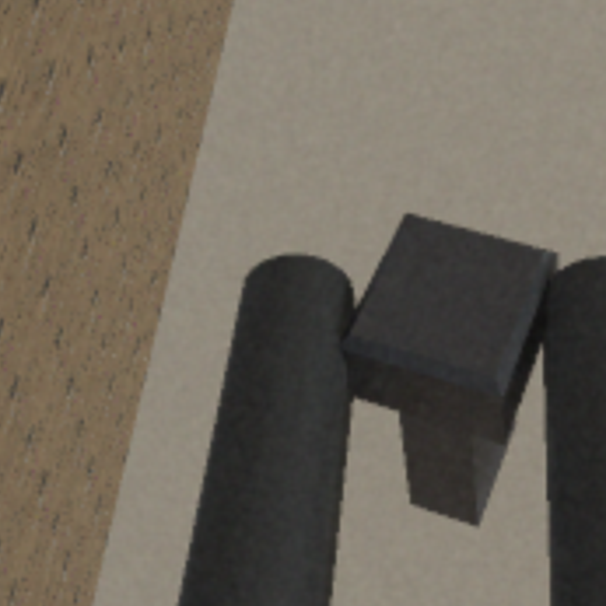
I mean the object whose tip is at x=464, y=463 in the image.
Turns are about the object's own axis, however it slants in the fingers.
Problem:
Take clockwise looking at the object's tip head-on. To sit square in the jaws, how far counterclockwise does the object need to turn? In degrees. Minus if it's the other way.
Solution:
-20

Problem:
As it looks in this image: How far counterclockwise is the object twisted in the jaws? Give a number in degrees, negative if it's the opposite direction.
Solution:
-20

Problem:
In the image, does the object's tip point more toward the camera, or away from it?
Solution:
away

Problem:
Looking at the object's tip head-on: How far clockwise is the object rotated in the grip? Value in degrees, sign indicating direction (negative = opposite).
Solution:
-20
